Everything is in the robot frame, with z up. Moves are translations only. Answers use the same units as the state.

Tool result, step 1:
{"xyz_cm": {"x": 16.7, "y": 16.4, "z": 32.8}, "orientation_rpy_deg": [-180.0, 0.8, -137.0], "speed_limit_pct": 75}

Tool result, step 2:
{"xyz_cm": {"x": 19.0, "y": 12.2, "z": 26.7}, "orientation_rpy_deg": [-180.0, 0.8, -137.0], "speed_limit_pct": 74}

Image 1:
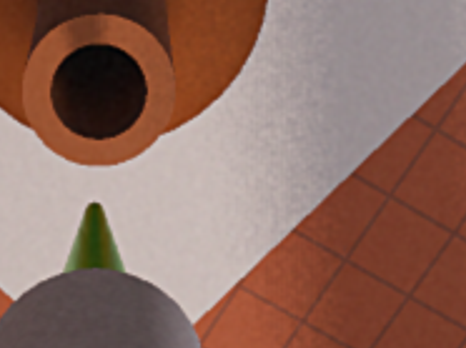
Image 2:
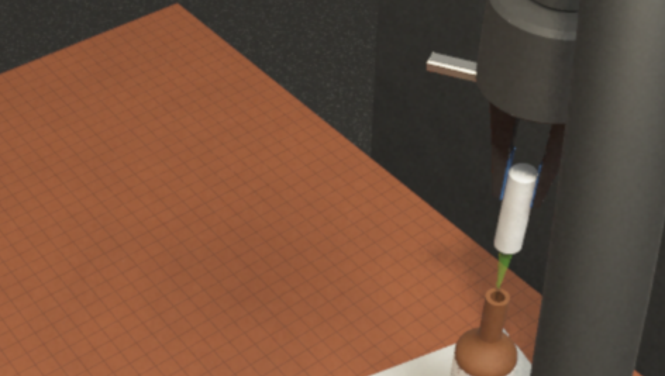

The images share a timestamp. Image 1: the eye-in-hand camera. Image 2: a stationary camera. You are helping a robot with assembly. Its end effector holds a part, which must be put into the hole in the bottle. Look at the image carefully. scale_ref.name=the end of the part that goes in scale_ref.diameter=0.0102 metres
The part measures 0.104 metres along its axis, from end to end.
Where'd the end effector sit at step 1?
{"x": 16.7, "y": 16.4, "z": 32.8}

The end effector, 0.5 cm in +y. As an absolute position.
{"x": 19.0, "y": 12.7, "z": 26.7}
